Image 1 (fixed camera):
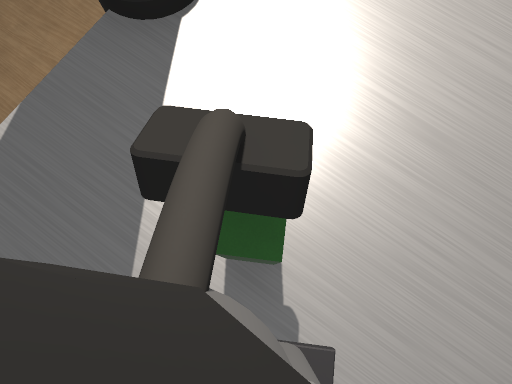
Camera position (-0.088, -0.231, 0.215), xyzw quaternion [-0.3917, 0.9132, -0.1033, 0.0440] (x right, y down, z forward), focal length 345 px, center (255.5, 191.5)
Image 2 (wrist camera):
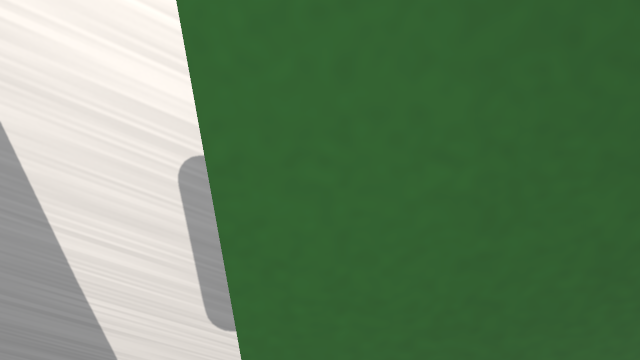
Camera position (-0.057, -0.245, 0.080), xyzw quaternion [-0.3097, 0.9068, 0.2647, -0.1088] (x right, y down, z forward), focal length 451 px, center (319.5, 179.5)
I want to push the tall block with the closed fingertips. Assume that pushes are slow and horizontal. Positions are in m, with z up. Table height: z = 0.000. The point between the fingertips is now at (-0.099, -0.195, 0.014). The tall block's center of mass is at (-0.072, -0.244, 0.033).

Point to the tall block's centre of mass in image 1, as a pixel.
(252, 230)
